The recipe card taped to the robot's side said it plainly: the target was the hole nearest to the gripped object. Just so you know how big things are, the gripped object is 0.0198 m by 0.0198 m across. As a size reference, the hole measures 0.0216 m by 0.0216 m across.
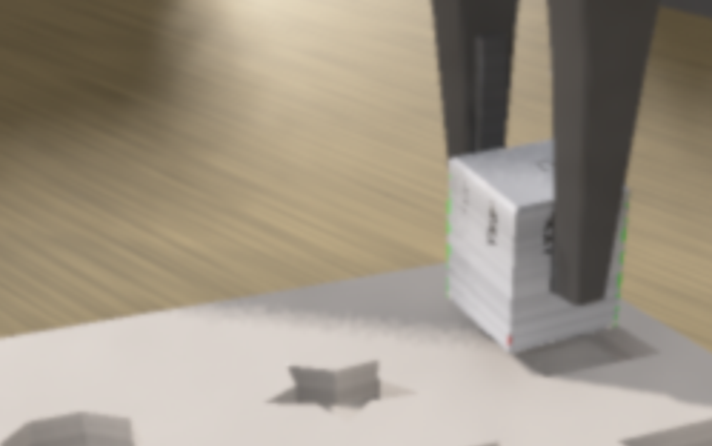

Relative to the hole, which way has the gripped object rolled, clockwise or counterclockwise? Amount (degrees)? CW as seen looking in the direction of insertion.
1 degree counterclockwise
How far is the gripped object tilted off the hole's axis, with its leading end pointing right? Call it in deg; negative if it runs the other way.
-2
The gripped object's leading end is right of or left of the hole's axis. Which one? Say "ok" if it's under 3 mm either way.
left
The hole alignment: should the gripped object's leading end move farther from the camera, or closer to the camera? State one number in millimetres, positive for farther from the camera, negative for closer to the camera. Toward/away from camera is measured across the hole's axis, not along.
-0.6
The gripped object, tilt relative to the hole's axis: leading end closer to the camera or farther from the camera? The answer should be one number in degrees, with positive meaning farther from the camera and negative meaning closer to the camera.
7
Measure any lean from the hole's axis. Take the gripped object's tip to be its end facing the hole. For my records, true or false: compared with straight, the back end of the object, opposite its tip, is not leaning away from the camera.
True
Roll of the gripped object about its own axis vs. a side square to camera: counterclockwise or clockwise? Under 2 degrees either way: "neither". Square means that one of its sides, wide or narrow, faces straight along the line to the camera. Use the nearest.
counterclockwise
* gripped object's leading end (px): [531, 314]
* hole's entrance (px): [569, 341]
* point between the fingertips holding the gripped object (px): [525, 268]
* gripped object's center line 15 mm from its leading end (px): [536, 224]
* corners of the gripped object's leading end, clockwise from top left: [452, 300], [550, 277], [610, 328], [510, 353]
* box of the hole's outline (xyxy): [478, 308, 662, 378]
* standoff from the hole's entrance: 4.1 mm
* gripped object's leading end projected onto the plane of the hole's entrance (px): [530, 339]
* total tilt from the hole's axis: 8 degrees
